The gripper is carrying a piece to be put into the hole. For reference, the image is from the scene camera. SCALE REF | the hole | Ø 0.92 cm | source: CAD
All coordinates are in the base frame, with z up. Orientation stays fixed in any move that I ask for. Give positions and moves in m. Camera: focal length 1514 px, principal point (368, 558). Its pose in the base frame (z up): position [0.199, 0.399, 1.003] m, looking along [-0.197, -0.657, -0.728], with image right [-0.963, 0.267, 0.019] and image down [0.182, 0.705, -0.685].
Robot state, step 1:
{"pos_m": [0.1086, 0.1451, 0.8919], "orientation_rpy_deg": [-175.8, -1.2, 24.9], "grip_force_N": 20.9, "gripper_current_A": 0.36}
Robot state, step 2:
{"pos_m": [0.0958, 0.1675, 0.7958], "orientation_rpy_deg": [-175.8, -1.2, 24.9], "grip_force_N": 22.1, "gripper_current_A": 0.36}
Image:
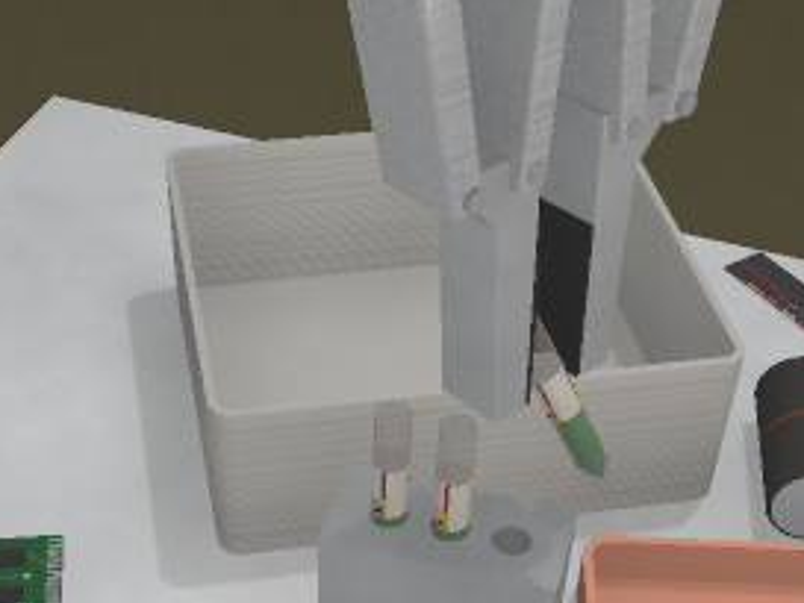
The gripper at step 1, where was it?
[0.1086, 0.1451, 0.8919]
